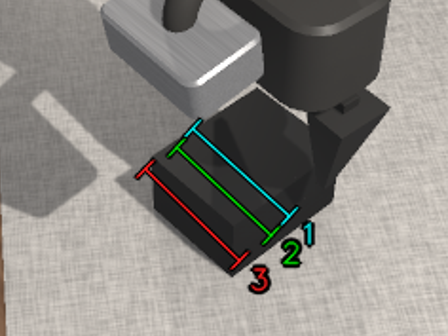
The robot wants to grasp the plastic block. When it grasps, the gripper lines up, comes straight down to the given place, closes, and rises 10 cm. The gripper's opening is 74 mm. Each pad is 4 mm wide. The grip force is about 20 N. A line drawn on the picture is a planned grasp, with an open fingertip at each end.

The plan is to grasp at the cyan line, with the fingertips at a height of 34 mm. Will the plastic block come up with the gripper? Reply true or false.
true
